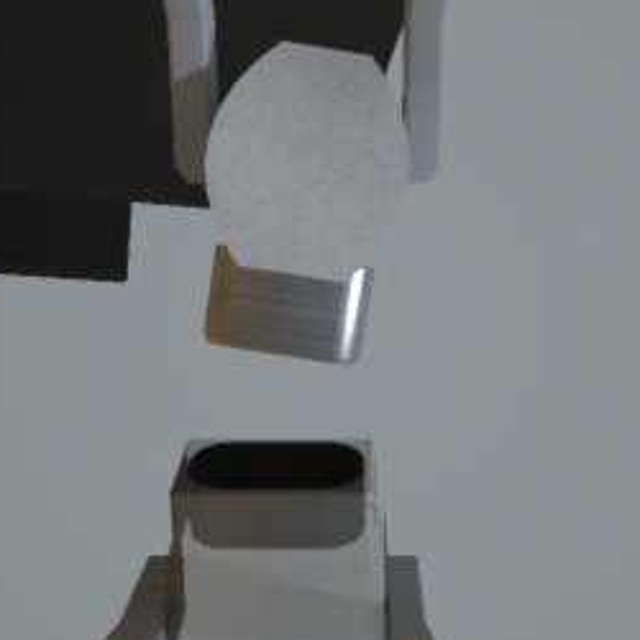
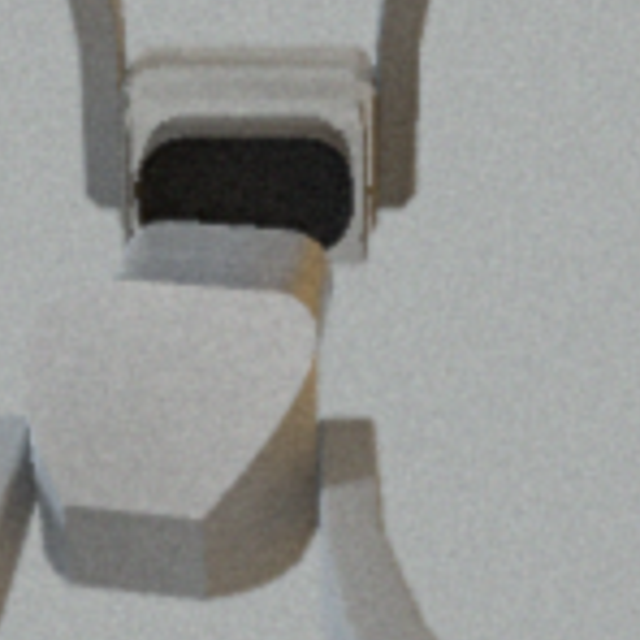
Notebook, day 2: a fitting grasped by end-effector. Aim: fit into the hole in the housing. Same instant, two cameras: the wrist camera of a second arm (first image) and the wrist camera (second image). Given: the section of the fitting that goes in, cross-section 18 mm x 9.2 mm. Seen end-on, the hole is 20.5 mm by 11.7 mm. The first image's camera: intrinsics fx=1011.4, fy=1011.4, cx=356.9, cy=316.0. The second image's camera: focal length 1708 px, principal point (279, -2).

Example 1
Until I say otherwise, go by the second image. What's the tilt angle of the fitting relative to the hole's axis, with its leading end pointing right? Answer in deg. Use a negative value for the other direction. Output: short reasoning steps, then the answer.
Leading end at (230, 268)
30 mm back along its center line: (147, 516)
If it were straight, that would be at (212, 427)
The difference has a component of 56.1 px left
At about 14.37 px/mm, that's 56.1 / 14.37 = 3.9 mm
Its rear end leans asin(3.9 / 30) = 7° that way, so its leading end points right
Answer: +7
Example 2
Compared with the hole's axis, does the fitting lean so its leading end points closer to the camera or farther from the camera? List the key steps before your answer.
If it were straight, the fitting would be seen about 21° from end-on
It's seen about 37° from end-on
Its rear end leans 37 - 21 = 16° farther from the camera, so its leading end points closer to the camera
Answer: closer
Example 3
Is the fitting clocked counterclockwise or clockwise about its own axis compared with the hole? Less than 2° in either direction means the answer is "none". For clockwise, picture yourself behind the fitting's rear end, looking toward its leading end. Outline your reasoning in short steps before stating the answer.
Across its leading end, its midline runs from (133, 260) to (328, 276)
Matched to the hole, that would run from (133, 260) to (328, 276)
So it's rolled about 0°
Answer: none
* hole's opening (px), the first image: (276, 464)
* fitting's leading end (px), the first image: (281, 350)
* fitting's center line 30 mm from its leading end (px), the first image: (322, 86)
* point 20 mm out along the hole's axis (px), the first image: (271, 301)
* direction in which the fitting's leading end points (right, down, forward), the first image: [-0.16, 0.98, 0.08]
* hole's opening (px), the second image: (244, 196)
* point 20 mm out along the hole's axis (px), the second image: (236, 276)
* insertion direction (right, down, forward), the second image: [0.01, -0.21, 0.98]
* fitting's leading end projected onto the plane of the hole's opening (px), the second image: (236, 215)
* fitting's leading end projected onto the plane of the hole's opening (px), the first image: (284, 456)
